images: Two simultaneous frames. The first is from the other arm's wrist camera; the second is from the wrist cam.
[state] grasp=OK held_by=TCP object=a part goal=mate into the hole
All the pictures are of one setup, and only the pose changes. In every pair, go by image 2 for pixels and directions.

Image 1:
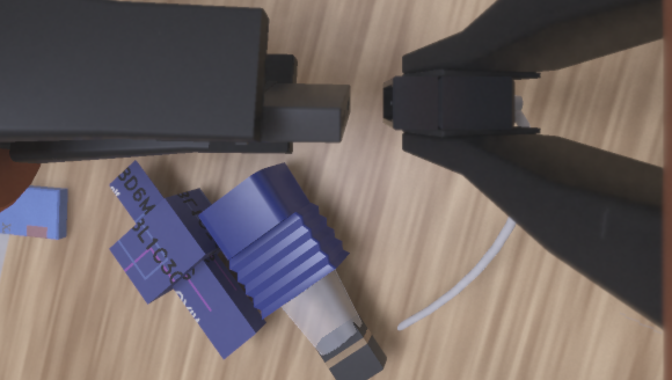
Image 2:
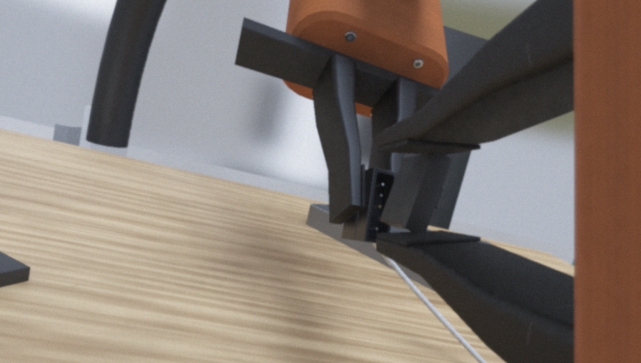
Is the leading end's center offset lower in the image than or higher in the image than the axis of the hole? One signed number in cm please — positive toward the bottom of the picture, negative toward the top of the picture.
-0.4

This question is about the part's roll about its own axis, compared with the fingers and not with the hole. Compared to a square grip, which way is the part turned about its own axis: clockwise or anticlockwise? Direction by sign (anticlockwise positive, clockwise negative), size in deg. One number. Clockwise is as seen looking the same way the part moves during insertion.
-23

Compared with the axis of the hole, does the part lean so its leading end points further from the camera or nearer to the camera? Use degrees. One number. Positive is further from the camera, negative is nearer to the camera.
2
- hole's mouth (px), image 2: [381, 206]
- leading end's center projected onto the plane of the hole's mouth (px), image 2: [387, 193]

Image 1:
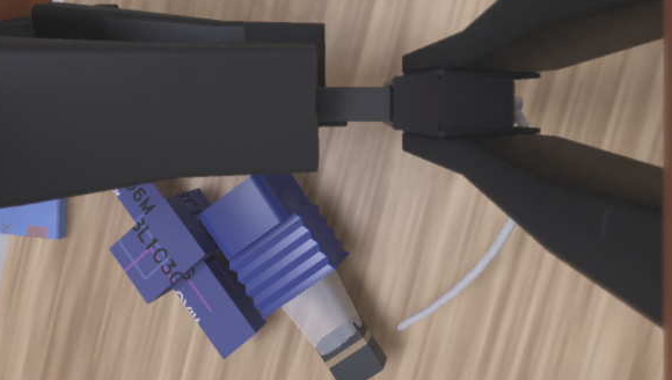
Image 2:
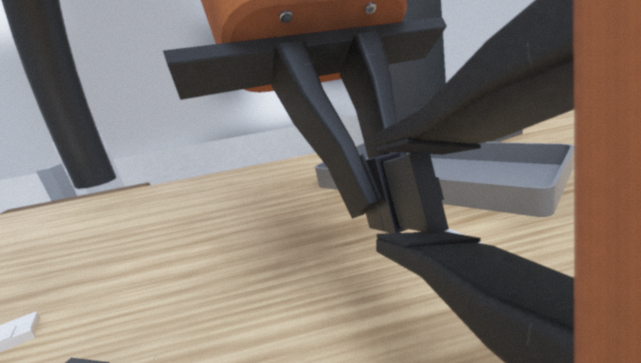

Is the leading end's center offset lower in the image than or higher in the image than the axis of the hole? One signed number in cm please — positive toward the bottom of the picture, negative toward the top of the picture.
0.0

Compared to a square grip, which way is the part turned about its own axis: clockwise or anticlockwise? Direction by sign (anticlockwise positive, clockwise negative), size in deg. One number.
17

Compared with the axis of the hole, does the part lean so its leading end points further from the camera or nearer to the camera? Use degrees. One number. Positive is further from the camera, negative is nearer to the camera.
0
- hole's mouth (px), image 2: [398, 192]
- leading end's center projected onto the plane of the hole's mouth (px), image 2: [399, 192]
